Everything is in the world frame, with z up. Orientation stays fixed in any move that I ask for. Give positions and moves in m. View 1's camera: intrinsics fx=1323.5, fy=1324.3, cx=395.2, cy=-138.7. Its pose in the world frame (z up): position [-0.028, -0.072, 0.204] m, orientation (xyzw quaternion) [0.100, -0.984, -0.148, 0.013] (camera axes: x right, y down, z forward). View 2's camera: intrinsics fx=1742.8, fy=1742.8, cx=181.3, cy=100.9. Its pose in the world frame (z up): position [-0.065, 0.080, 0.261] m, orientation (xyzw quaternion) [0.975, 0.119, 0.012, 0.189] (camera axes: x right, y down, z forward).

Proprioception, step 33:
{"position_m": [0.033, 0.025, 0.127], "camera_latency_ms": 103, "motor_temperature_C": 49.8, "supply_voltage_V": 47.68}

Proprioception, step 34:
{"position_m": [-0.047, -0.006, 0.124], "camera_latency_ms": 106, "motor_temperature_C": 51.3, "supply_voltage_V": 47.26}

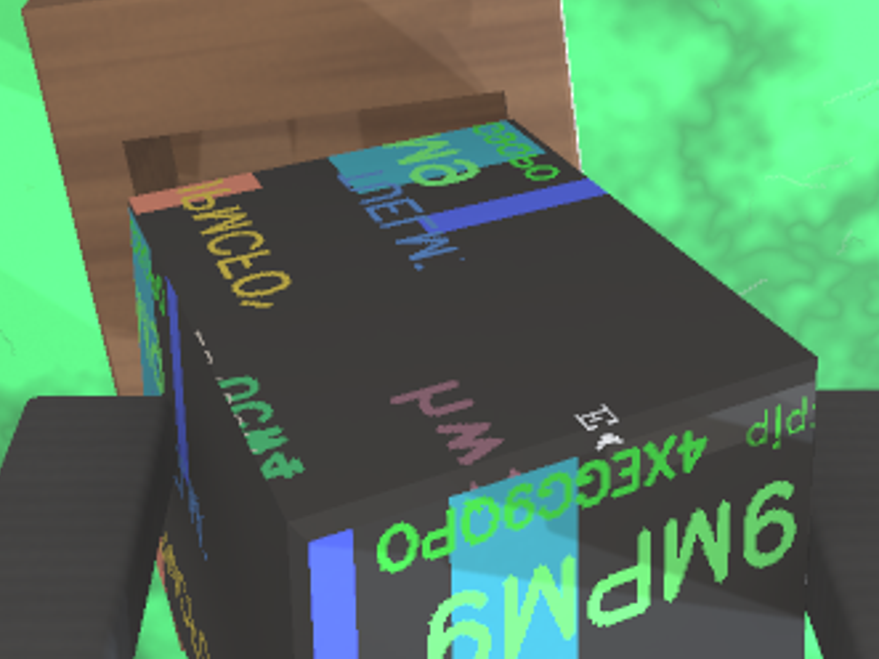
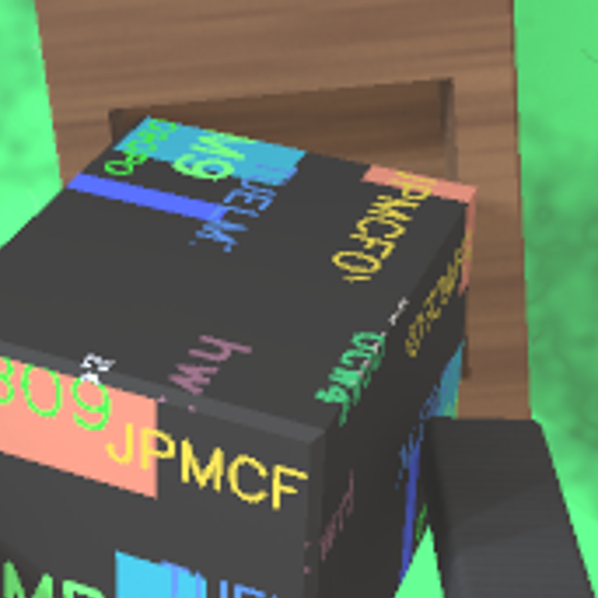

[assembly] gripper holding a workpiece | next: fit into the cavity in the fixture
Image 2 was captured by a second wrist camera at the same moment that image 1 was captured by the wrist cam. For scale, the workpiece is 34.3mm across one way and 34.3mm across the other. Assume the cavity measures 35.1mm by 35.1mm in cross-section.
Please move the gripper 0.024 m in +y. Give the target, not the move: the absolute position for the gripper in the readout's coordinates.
[-0.047, 0.018, 0.124]
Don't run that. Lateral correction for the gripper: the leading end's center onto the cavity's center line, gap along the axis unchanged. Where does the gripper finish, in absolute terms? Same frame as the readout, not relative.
[-0.047, -0.005, 0.124]
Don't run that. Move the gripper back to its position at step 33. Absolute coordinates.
[0.033, 0.025, 0.127]
